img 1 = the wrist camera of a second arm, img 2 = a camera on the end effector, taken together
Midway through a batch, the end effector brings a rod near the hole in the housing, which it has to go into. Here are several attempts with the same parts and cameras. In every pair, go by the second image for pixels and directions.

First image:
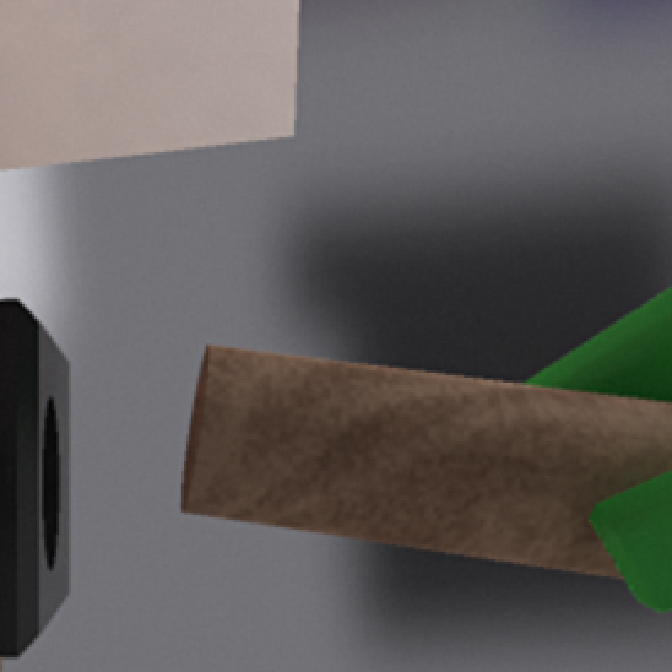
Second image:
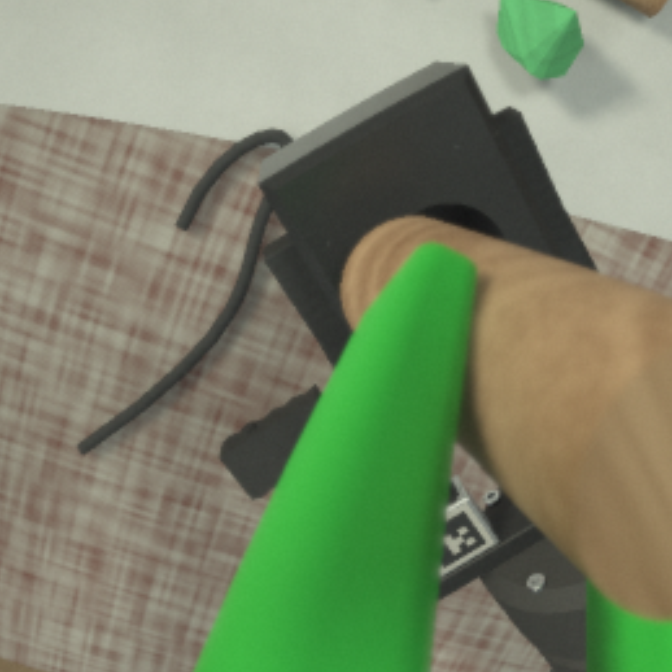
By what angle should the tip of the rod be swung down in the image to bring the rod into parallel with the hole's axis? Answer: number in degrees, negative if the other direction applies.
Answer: -5.3
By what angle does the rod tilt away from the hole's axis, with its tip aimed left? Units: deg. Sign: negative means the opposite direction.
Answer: 6.8
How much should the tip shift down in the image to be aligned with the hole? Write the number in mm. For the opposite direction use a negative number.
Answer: 2.0
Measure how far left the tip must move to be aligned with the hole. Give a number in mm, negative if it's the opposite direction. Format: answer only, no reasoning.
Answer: -8.4

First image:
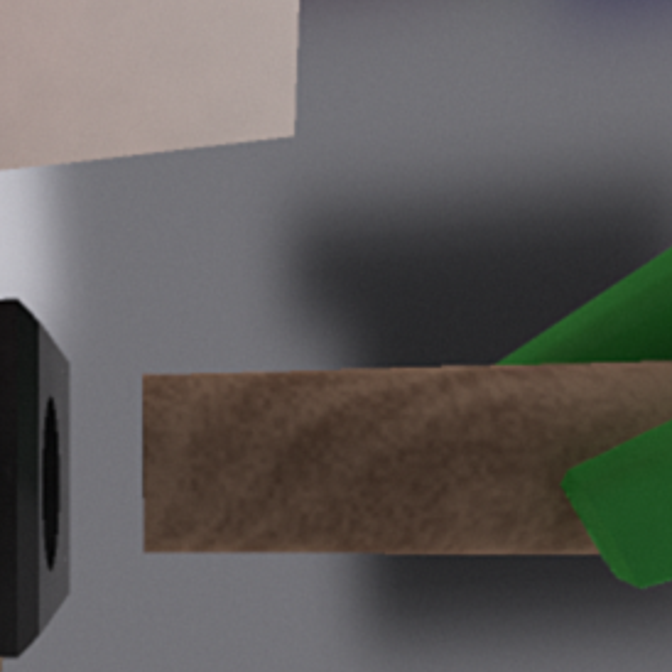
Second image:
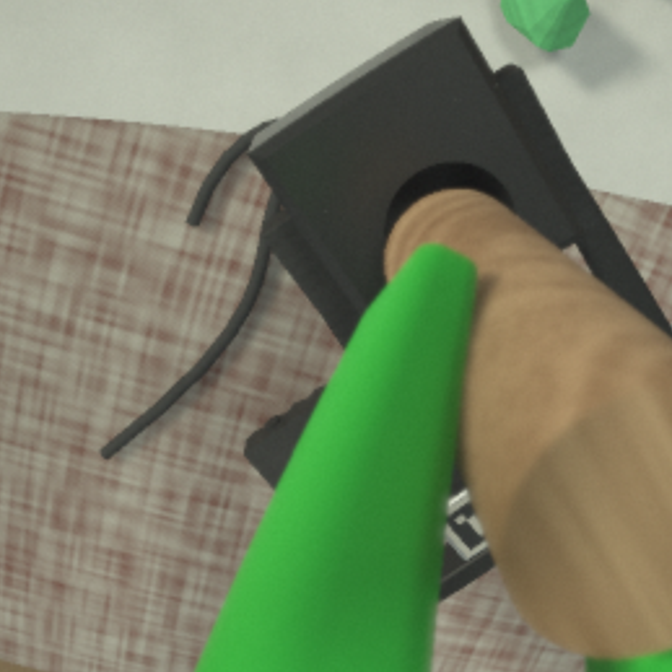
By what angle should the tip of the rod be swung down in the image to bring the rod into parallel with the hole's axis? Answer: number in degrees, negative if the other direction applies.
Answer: -0.5
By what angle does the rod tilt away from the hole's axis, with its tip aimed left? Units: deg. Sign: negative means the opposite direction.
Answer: -0.9
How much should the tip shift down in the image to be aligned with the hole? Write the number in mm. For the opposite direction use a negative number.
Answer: -2.4
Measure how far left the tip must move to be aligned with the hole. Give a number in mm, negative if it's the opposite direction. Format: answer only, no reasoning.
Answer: -1.4
